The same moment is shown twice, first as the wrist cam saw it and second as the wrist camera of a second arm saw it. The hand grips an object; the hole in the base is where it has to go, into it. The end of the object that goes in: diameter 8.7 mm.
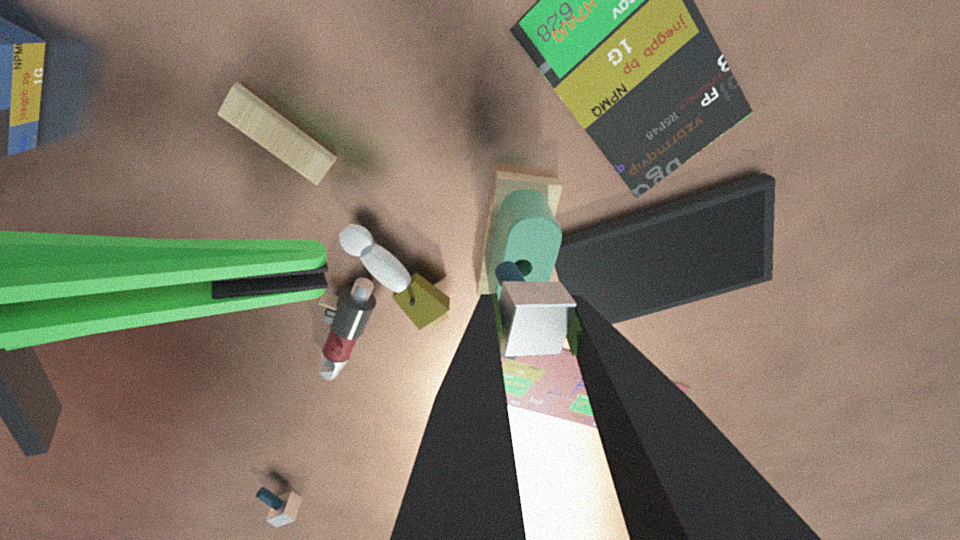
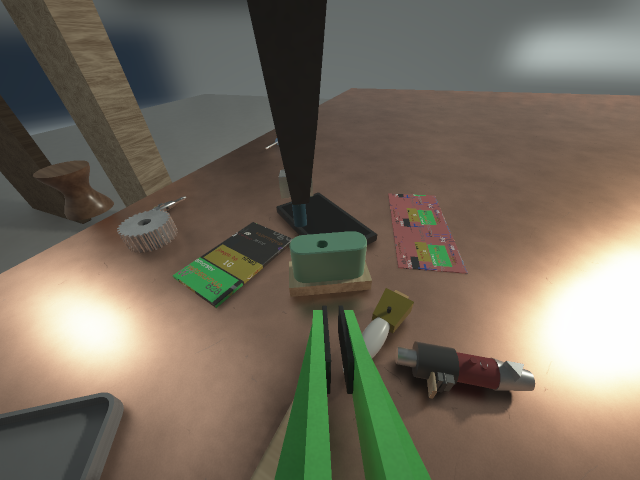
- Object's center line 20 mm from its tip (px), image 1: (523, 301)

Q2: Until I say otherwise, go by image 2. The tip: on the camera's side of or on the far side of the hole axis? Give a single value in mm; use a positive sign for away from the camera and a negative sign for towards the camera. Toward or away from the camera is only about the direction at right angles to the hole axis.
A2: -13.6

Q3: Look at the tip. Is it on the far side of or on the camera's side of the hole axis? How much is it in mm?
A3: 13.6 mm to the camera's side
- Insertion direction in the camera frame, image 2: [0.03, 0.78, 0.63]
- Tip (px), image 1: (506, 271)

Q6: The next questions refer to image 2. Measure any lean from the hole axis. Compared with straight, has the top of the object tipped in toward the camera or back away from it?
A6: It has tipped 11 degrees back away from the camera.

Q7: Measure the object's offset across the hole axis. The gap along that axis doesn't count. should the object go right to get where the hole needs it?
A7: yes

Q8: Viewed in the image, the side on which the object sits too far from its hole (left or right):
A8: Left
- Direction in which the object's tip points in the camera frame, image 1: [-0.21, -0.52, 0.83]
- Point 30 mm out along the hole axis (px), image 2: (321, 212)
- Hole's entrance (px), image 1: (522, 268)
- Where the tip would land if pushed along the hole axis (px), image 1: (499, 235)
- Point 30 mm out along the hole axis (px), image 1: (531, 306)
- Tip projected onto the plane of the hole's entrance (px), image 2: (303, 256)
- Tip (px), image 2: (300, 224)
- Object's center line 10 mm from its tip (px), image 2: (299, 210)
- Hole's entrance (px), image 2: (322, 244)

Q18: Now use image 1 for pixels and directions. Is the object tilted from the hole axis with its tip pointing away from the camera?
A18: No

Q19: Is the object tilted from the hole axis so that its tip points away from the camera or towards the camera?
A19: Towards
